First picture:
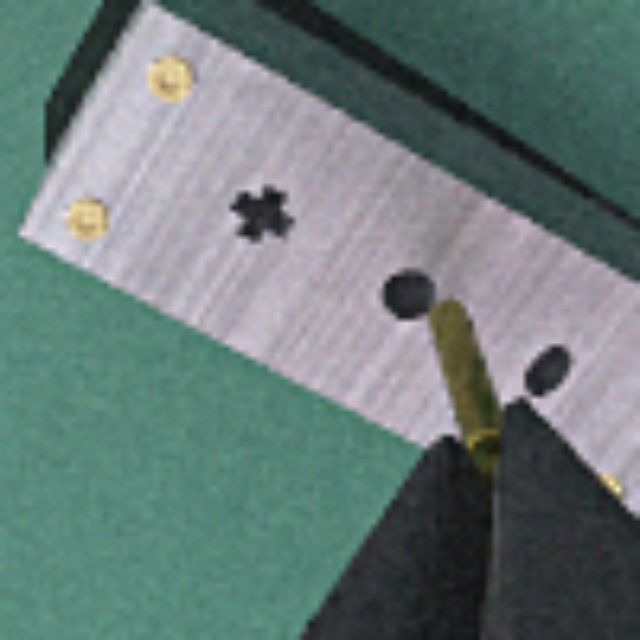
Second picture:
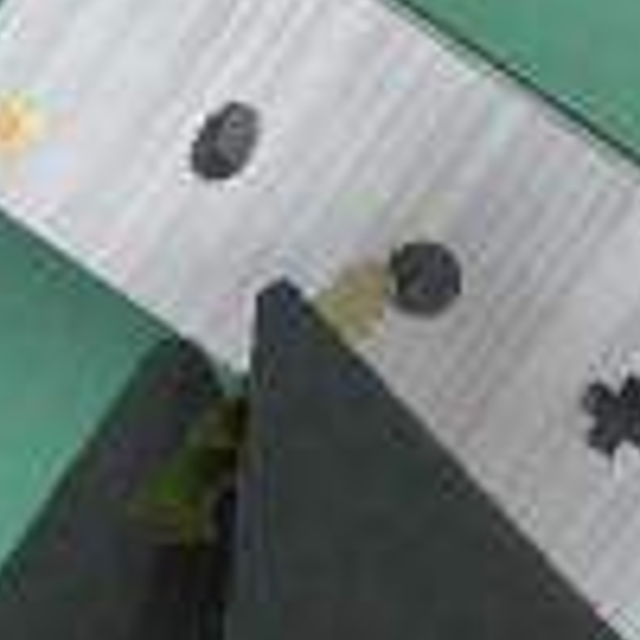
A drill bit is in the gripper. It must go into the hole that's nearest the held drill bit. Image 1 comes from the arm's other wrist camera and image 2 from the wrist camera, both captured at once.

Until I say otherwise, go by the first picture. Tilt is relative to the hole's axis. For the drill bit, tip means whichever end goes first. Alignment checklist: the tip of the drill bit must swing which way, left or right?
right
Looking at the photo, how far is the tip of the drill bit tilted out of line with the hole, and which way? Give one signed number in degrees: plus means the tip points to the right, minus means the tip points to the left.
-4°
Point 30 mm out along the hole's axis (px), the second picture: [397, 345]
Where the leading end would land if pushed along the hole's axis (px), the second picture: [372, 277]
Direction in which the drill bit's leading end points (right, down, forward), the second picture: [0.15, -0.12, 0.98]
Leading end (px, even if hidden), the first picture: [447, 316]
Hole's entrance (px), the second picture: [422, 279]
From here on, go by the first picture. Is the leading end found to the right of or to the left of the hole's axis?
Right
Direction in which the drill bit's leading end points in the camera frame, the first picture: [-0.20, -0.42, 0.88]
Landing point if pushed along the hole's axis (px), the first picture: [444, 294]
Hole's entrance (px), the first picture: [409, 295]
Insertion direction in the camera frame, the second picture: [0.08, -0.09, 0.99]
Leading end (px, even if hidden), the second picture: [367, 286]
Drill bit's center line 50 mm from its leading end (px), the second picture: [222, 457]
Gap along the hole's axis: 5.0 mm
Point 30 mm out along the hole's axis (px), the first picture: [423, 447]
